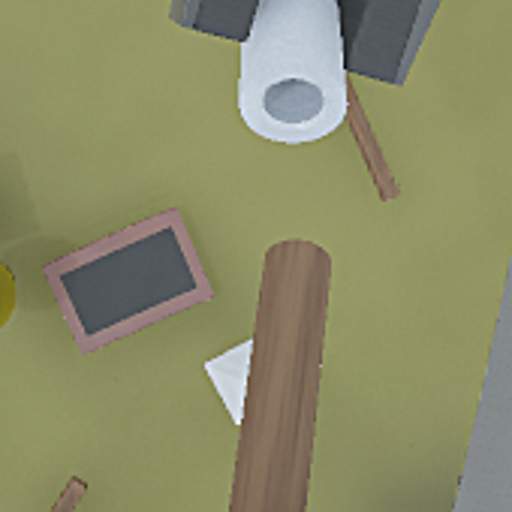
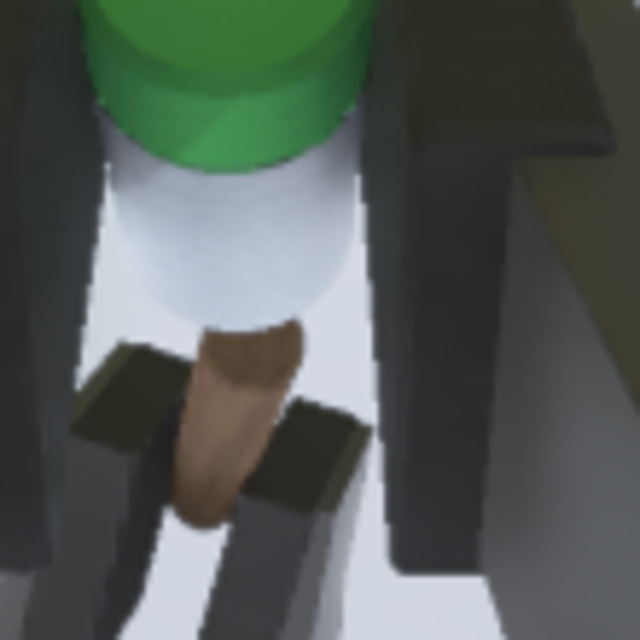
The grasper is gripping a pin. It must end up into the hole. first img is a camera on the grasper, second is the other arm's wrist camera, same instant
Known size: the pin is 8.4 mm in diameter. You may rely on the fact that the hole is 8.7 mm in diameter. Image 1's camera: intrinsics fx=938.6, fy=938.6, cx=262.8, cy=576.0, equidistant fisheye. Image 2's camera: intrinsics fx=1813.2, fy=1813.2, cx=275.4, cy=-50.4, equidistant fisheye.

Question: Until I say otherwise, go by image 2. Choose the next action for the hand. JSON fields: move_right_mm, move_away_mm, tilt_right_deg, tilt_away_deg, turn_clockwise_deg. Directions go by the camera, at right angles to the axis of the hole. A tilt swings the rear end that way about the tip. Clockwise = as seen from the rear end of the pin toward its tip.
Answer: {"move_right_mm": -0.8, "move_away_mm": -1.8, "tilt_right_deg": 5, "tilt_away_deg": -6, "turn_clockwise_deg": 0}
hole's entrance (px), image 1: x=293, y=104
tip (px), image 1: x=298, y=257
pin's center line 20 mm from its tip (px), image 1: x=281, y=395
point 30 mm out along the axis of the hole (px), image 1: x=298, y=262
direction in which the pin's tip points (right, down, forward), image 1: [0.12, -0.95, 0.29]
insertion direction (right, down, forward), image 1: [0.00, -0.94, 0.35]
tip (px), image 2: x=253, y=341
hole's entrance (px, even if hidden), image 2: x=237, y=221
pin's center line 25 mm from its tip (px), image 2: x=231, y=408
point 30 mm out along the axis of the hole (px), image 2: x=244, y=373
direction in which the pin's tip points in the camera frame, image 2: [0.09, -0.45, -0.89]
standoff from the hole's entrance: 27.5 mm
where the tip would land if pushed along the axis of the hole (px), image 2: x=248, y=196
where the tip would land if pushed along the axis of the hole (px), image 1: x=293, y=115
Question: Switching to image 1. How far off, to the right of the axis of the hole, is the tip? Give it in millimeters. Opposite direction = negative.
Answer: 0.0
